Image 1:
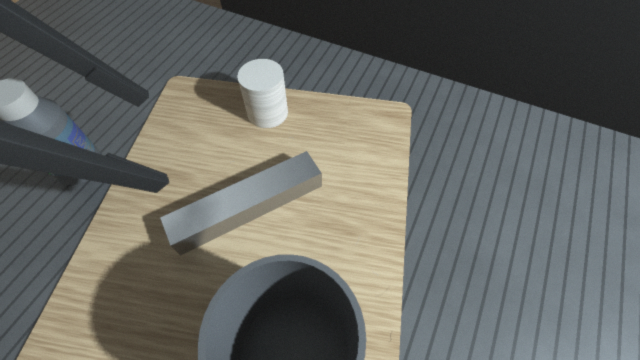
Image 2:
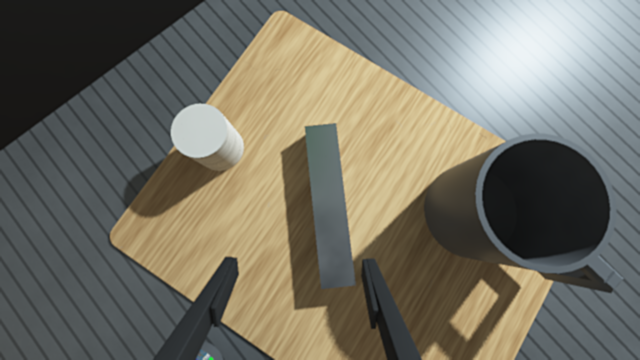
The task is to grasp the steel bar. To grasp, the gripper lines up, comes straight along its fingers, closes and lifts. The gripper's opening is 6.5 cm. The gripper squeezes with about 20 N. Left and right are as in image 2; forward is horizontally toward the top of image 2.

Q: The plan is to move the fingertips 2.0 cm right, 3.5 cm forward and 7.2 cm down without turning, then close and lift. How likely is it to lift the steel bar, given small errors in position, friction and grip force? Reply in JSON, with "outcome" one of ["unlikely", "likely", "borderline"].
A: {"outcome": "borderline"}
